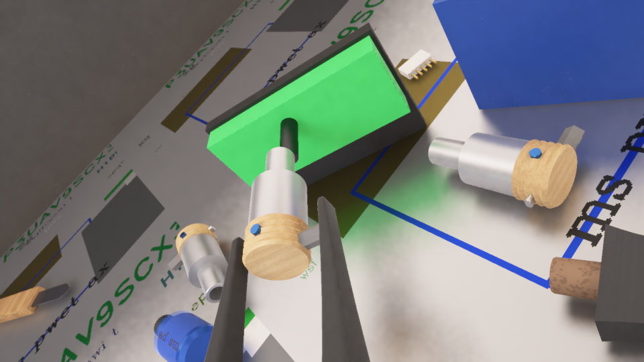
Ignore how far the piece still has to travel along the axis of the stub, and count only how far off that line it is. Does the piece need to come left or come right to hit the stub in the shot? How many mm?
Right, 3.7 mm
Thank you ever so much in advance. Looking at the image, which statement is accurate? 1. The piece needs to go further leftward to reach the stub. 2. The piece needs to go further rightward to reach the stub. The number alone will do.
2
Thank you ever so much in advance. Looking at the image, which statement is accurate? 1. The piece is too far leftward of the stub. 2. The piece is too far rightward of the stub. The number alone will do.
1
